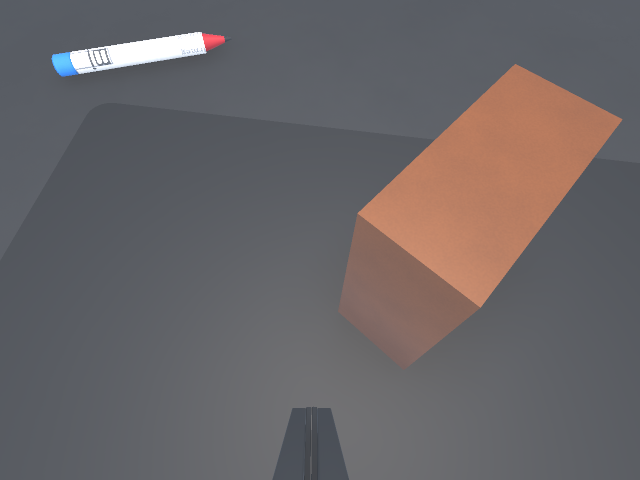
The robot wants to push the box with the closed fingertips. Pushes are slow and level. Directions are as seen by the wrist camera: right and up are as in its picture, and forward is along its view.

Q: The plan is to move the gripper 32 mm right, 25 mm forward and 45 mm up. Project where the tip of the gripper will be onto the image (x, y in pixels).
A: (402, 266)

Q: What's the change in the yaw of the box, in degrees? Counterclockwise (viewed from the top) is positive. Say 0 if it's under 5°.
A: 0

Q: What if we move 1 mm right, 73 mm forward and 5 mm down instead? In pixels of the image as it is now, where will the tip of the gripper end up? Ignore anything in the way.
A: (316, 362)
